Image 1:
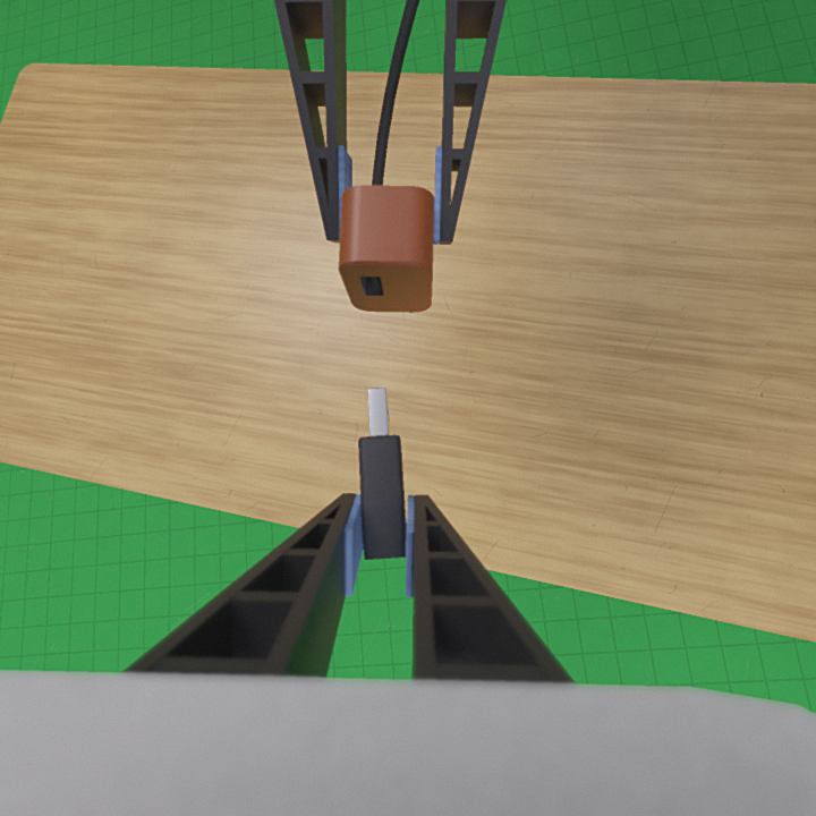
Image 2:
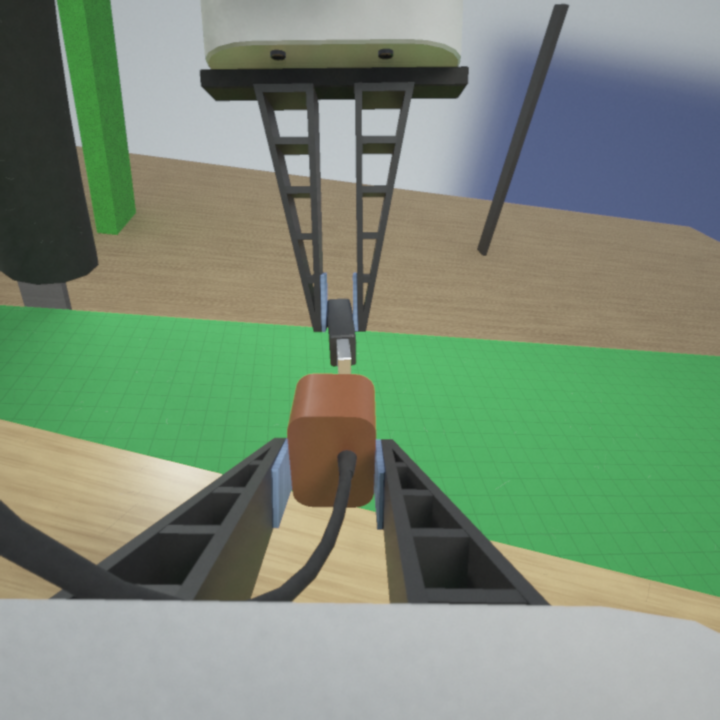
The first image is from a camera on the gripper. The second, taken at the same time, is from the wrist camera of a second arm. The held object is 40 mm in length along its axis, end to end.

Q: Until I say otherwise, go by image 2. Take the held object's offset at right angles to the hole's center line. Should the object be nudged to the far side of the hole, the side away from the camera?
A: No
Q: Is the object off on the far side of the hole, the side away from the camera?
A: Yes
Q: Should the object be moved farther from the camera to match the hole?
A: No
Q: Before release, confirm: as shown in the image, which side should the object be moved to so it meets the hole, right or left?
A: Right
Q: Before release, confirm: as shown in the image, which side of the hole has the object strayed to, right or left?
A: Left
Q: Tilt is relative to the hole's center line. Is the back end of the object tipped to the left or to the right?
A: left
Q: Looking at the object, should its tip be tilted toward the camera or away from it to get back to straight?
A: toward
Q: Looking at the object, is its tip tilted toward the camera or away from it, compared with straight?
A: away
